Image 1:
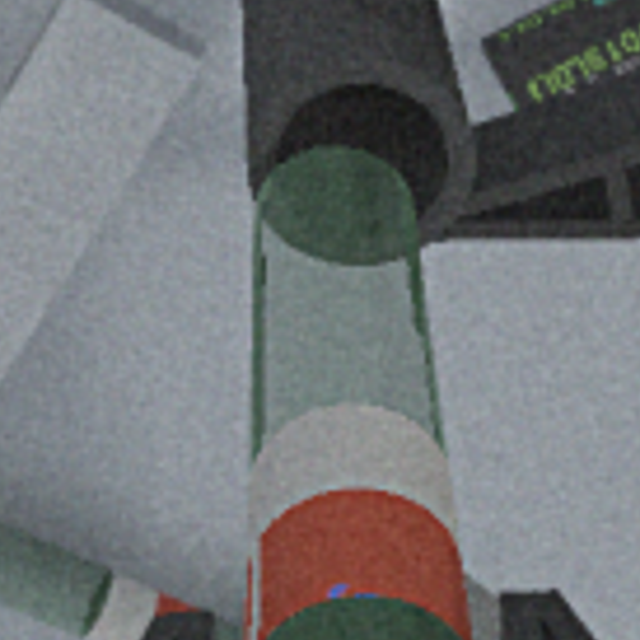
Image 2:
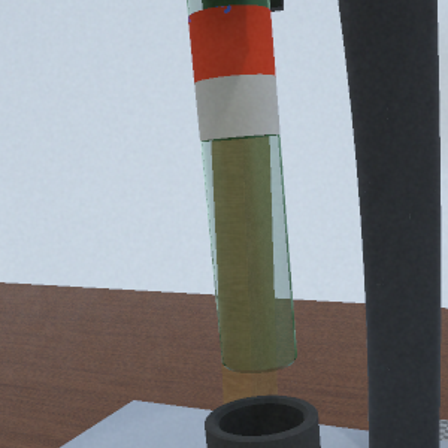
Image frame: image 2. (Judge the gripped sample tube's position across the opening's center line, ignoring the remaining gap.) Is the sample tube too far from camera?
Yes
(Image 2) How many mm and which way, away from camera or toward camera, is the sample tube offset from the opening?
4 mm away from the camera.
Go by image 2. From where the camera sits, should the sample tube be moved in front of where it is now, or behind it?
in front
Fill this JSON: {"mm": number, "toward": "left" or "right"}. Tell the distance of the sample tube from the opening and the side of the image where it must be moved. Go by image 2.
{"mm": 1, "toward": "left"}
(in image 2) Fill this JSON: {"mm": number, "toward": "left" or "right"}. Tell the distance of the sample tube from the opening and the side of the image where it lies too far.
{"mm": 1, "toward": "right"}
